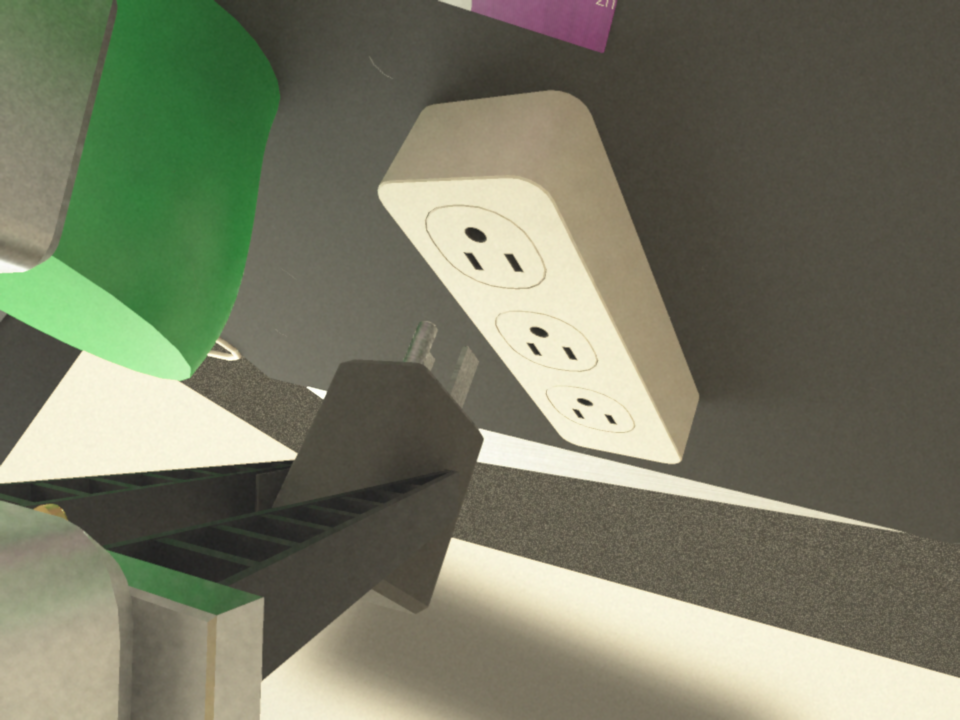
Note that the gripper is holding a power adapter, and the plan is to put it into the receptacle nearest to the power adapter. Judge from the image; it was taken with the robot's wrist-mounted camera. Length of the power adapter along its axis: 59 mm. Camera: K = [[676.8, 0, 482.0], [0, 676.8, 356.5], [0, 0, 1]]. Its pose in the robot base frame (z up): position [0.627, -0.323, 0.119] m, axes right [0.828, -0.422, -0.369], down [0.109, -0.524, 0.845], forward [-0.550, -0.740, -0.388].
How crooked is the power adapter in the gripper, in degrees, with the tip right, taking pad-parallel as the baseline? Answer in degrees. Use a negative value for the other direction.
0.0

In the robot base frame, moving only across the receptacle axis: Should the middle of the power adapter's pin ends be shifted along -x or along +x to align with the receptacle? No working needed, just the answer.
-x

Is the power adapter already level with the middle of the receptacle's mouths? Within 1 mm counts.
no
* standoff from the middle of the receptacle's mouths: 29.9 mm

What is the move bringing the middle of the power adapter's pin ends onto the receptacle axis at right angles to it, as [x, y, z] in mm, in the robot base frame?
[-1.6, -3.0, 0.0]

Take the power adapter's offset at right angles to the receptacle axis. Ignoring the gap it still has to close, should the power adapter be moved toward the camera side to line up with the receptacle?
No
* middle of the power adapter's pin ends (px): [439, 339]
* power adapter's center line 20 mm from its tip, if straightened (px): [405, 413]

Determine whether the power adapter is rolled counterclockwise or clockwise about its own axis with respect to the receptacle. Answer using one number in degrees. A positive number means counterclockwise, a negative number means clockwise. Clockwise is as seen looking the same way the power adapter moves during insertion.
-1.1

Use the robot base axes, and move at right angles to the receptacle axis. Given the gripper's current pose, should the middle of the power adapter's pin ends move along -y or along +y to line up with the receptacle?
-y
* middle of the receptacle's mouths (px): [485, 249]
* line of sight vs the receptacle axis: 58.9 deg

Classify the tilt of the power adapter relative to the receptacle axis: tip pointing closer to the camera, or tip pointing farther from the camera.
farther

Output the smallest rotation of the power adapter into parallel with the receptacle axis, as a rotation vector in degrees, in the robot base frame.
[2, -6, 0]

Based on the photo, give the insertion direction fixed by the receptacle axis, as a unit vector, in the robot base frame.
[0.00, 0.00, -1.00]
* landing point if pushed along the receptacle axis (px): [485, 242]
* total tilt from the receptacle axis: 5.9 deg
